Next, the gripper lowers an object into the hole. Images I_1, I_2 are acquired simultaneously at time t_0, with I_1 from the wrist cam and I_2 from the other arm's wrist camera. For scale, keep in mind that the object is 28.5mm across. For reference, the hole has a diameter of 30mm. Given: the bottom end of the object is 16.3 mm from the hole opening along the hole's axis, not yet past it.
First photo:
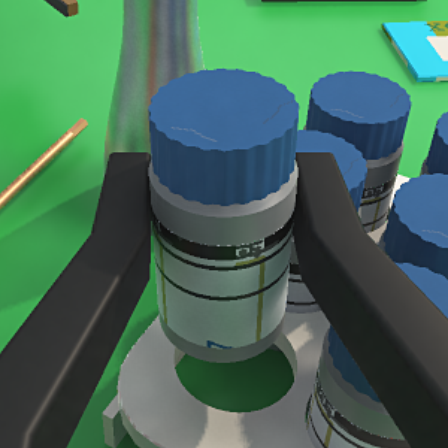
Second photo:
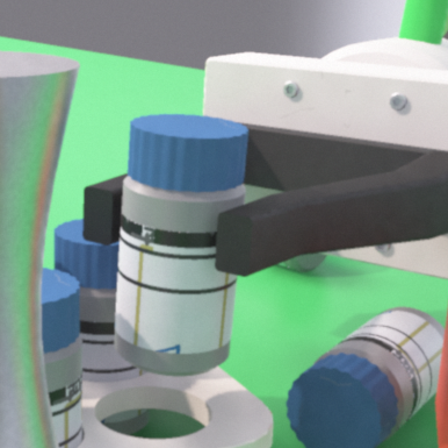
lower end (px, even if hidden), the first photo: [221, 317]
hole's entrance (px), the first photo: [235, 359]
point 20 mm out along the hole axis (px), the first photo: [240, 303]
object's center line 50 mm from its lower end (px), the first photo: [223, 139]
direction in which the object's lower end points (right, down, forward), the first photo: [0.04, 0.78, 0.63]
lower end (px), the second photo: [171, 354]
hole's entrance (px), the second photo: [152, 411]
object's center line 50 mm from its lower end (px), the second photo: [186, 156]
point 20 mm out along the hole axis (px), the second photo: [155, 338]
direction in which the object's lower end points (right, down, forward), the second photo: [-0.05, 0.94, 0.33]
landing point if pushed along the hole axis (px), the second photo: [168, 414]
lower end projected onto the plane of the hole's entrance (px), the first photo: [218, 362]
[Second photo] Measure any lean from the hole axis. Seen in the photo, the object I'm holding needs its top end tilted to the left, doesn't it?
Yes
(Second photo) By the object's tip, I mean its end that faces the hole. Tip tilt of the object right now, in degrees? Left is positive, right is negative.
+2°
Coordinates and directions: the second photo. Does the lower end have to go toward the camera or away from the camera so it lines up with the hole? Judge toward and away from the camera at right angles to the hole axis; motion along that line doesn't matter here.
away
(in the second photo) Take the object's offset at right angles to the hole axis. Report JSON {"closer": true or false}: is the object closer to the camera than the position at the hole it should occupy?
{"closer": true}
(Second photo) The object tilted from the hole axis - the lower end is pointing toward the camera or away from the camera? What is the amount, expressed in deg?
away, 1°
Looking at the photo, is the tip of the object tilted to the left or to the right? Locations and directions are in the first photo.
To the right.
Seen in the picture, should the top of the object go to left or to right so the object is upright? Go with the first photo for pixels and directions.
right
